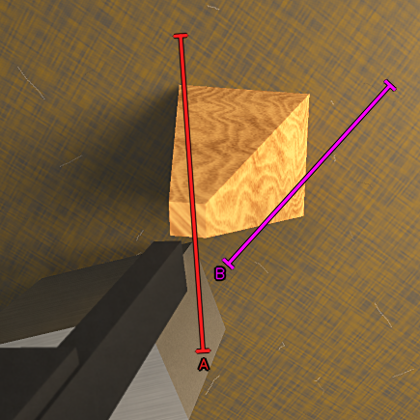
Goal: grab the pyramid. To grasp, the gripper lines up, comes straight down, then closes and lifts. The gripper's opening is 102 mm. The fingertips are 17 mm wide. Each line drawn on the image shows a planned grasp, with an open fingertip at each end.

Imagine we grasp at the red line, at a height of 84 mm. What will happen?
It's held firmly, and lifts cleanly.
